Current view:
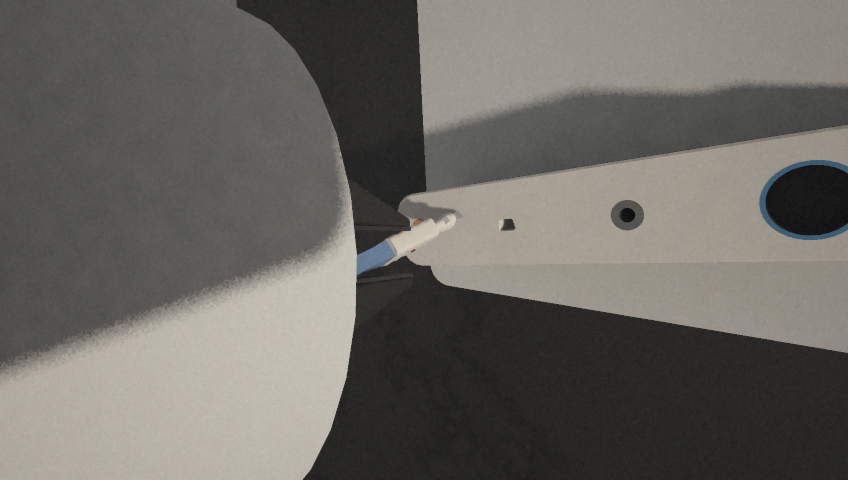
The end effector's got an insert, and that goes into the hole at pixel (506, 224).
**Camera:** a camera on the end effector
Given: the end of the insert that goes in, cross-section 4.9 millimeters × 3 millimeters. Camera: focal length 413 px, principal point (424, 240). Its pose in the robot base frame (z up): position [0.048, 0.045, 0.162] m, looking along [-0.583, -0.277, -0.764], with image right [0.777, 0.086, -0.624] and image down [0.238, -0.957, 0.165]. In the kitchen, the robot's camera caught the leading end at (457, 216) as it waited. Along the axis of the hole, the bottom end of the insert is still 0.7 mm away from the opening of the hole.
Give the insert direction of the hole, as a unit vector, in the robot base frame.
[0.00, 0.00, -1.00]
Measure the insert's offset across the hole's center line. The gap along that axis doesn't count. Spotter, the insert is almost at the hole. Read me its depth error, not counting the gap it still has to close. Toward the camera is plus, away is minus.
-16.5 mm
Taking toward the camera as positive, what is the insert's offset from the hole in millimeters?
-16.5 mm
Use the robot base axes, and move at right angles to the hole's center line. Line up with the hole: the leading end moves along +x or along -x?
+x
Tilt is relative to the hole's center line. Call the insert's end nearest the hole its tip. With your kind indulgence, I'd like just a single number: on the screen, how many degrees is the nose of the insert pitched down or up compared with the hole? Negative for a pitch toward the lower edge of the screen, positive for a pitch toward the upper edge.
+9°
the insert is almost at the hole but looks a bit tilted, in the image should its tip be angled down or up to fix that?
its tip should be angled down.
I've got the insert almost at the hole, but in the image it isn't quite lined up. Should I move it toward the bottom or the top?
bottom
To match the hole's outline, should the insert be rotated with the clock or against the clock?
with
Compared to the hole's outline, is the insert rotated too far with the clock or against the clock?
against
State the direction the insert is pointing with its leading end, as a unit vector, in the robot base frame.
[0.01, 0.17, -0.98]
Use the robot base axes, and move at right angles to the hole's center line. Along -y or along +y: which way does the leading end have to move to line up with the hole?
+y
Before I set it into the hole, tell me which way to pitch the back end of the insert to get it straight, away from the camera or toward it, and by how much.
Toward the camera by 5°
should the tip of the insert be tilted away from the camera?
yes
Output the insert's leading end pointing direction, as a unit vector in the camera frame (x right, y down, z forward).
[0.64, -0.33, 0.70]
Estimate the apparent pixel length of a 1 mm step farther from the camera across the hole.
2.9
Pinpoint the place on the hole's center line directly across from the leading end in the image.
(505, 225)
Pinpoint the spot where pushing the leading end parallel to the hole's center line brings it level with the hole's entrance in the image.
(458, 216)
